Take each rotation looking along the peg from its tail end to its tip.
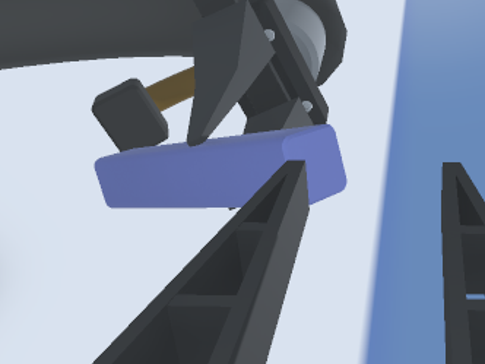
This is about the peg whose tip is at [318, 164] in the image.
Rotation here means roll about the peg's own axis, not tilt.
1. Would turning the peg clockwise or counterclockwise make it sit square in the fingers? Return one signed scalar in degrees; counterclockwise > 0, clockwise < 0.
-18

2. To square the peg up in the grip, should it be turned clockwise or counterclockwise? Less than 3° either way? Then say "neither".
clockwise
